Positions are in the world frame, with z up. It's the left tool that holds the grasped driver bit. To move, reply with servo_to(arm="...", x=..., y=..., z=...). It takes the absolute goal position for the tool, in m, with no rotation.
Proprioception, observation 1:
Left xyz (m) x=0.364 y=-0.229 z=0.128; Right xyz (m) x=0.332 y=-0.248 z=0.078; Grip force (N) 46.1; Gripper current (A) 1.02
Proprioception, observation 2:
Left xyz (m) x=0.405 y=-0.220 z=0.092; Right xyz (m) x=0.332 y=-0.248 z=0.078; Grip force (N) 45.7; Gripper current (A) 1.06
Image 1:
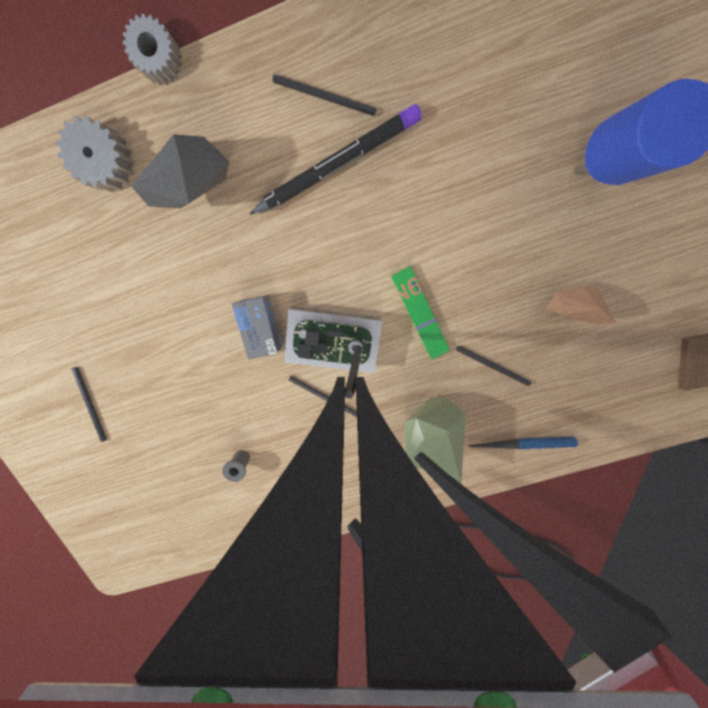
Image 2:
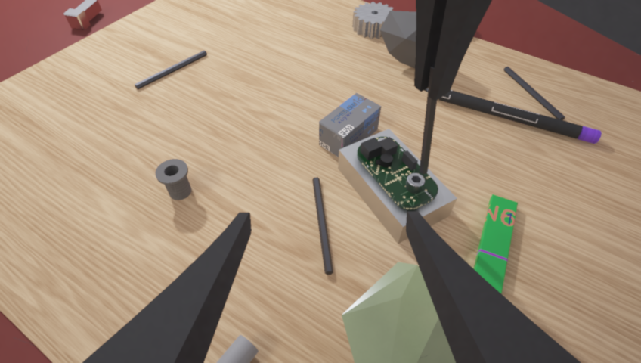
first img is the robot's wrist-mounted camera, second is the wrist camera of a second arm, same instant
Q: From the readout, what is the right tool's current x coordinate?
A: 0.332 m
